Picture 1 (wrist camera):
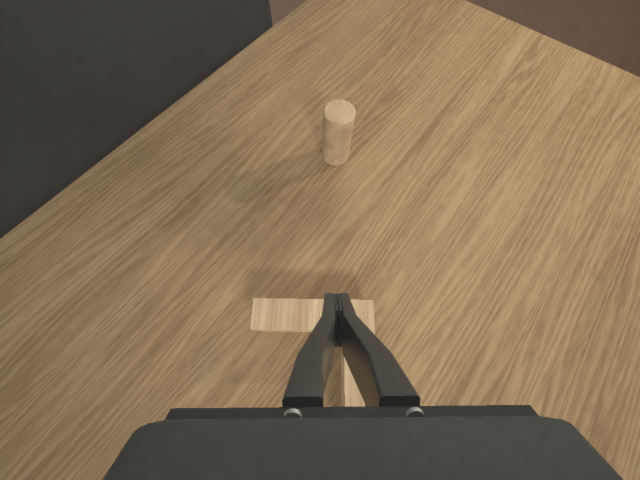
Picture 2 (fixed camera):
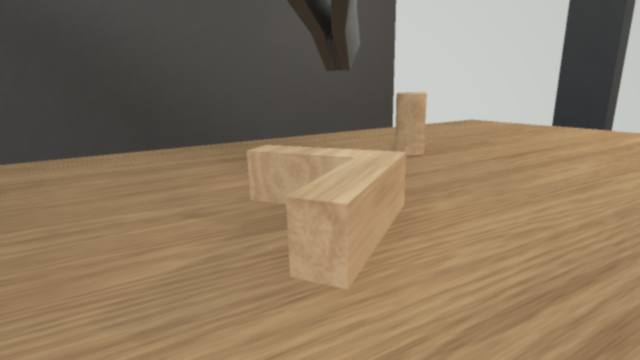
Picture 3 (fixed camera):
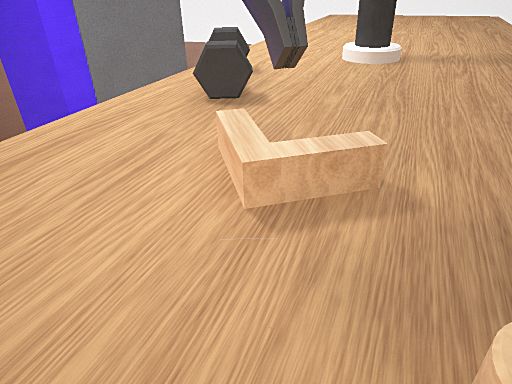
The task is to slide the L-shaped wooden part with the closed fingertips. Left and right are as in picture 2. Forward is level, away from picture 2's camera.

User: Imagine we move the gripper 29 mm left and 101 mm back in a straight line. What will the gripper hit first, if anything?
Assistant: Nothing
